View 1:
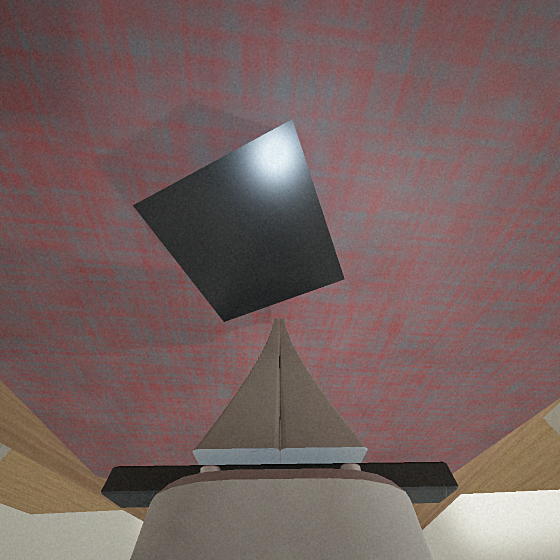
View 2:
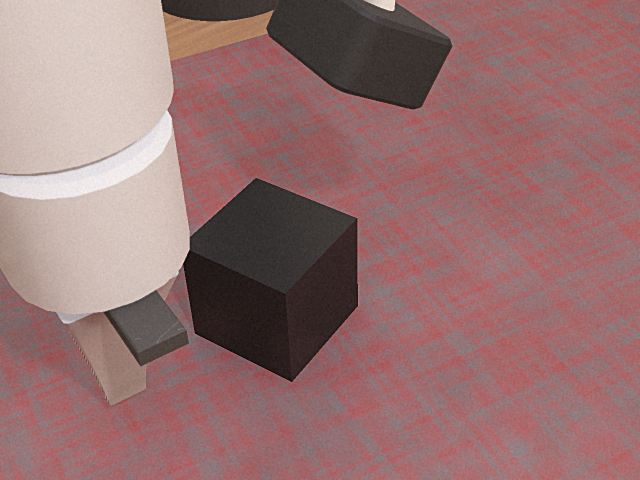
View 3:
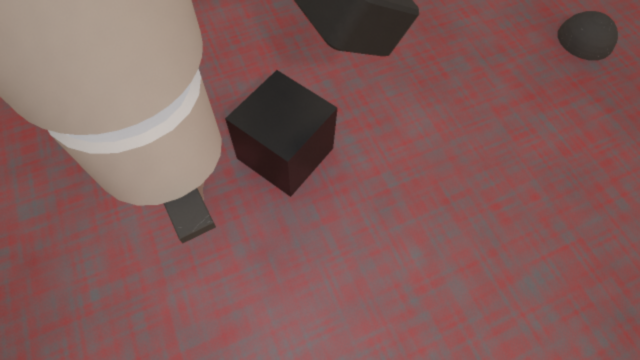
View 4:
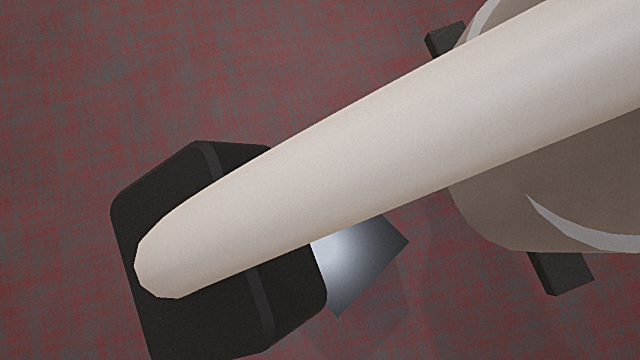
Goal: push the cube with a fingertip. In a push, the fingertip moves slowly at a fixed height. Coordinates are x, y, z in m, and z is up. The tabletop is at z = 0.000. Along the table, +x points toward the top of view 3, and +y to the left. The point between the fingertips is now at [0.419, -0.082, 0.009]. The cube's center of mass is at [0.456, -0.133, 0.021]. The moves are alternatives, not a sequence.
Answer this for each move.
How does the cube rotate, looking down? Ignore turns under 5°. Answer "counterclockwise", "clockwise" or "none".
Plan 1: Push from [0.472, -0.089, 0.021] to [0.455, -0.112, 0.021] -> counterclockwise
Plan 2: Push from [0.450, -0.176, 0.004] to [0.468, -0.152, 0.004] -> counterclockwise
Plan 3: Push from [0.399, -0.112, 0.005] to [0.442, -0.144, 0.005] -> counterclockwise
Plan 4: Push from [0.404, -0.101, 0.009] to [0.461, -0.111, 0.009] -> clockwise
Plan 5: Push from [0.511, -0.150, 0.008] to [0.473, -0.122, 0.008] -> counterclockwise
